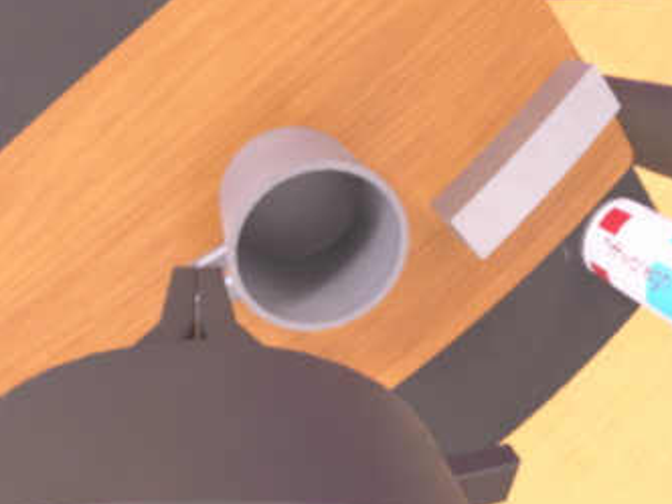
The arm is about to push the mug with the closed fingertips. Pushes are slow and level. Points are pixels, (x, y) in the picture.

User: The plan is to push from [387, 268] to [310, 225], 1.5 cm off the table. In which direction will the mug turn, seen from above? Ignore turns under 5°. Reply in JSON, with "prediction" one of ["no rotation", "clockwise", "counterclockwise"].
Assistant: {"prediction": "no rotation"}
